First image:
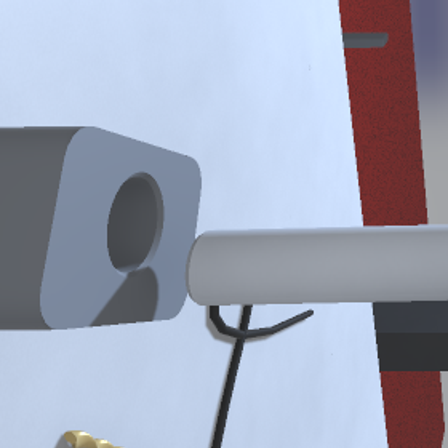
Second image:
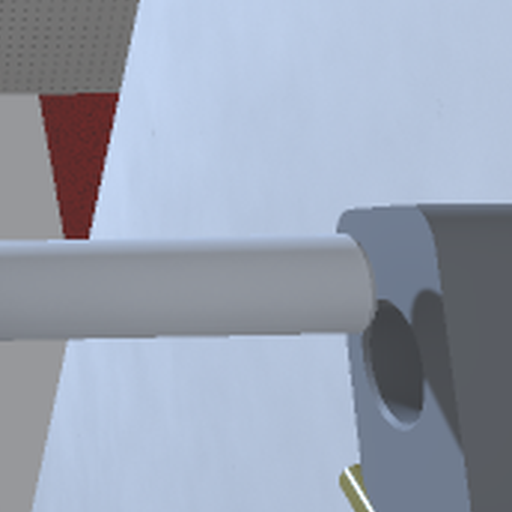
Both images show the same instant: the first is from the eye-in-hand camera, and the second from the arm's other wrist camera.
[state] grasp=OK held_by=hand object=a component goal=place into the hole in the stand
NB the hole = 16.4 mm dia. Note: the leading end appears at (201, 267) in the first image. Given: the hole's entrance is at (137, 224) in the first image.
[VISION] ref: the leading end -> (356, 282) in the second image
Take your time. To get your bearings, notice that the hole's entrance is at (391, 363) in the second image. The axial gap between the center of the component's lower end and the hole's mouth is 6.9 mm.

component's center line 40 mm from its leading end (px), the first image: (415, 262)
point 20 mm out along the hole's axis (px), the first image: (251, 222)
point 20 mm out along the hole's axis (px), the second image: (253, 364)
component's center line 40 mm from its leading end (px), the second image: (72, 289)
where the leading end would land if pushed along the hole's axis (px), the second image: (405, 282)
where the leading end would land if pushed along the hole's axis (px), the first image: (164, 267)

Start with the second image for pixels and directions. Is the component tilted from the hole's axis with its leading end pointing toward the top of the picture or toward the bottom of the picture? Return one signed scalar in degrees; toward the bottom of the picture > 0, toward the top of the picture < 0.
-0.6

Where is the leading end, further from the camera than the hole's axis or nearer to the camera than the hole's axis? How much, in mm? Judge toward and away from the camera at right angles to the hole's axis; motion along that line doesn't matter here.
nearer, 8.0 mm

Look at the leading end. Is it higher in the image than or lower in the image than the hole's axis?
higher

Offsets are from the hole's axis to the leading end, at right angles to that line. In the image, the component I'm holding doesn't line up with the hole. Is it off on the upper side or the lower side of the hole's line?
upper
